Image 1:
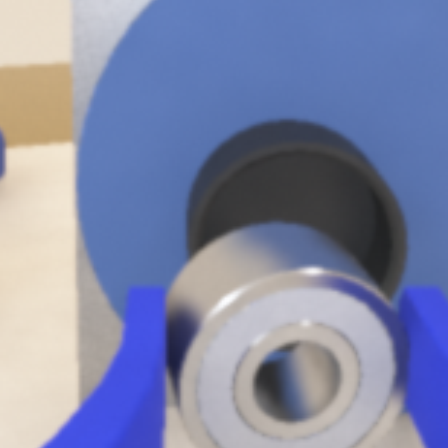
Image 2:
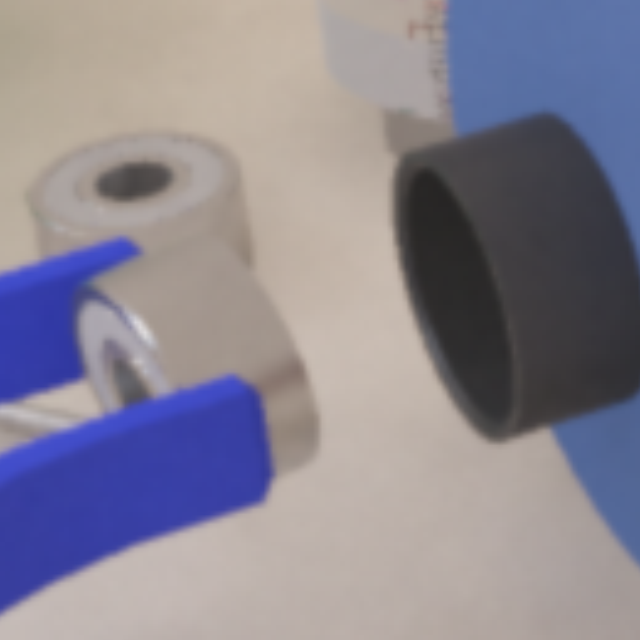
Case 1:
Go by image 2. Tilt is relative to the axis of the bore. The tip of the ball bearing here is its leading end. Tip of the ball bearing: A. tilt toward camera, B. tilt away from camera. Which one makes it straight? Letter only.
A
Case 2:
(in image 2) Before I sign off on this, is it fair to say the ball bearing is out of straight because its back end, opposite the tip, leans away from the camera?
No
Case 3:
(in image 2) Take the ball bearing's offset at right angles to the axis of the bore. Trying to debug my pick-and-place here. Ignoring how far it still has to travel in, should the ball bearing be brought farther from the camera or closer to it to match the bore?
Closer
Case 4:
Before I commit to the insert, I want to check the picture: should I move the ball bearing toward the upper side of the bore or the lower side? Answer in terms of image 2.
Move it toward the lower side in the picture.
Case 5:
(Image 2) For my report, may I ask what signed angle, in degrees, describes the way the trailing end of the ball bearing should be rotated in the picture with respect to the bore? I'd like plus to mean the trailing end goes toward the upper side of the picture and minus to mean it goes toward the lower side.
+9°
